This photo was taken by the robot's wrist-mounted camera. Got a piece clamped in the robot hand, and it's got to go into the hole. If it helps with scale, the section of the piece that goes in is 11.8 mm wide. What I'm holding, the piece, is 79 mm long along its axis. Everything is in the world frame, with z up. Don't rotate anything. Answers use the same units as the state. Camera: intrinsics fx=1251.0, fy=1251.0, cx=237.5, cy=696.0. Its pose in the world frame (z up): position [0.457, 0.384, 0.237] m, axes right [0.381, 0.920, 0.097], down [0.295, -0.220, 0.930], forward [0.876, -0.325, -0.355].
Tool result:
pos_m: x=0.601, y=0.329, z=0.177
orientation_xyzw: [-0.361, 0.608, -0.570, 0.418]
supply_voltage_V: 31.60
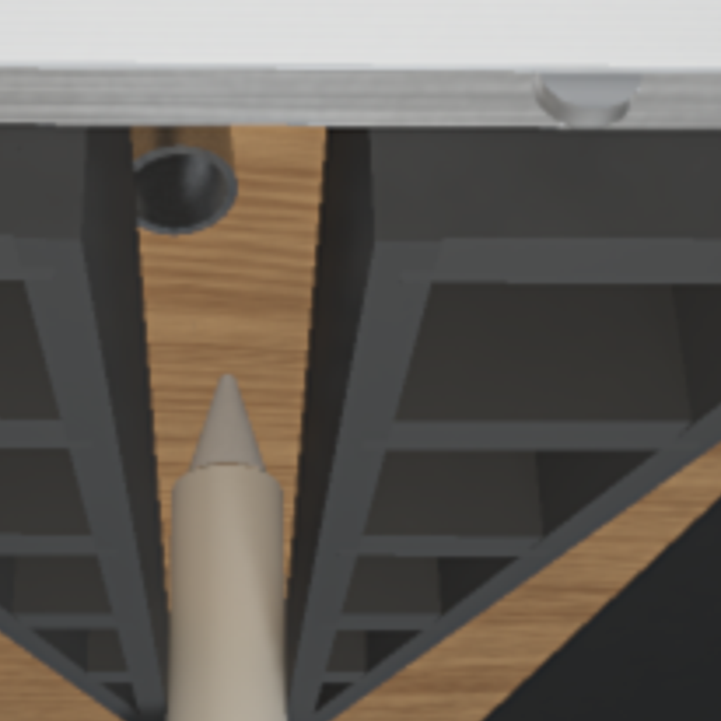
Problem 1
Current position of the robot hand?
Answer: x=0.601, y=0.329, z=0.177

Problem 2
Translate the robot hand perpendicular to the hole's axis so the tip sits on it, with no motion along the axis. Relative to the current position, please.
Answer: x=-0.025, y=0.005, z=0.000
